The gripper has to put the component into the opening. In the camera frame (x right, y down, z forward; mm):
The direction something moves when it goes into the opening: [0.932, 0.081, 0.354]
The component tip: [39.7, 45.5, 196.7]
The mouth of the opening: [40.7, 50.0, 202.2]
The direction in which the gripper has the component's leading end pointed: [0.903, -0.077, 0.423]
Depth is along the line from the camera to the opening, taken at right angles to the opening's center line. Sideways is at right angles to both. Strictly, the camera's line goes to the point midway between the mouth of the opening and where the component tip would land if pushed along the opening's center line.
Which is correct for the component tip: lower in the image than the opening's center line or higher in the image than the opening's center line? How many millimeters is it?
3.1 mm higher
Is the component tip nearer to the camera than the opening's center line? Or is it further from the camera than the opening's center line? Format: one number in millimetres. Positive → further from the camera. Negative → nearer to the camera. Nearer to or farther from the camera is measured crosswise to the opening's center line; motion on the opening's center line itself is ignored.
-5.6
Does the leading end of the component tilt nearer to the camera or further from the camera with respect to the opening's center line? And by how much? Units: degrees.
2° further
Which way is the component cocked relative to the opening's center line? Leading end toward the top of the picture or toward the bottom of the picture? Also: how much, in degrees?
10° up
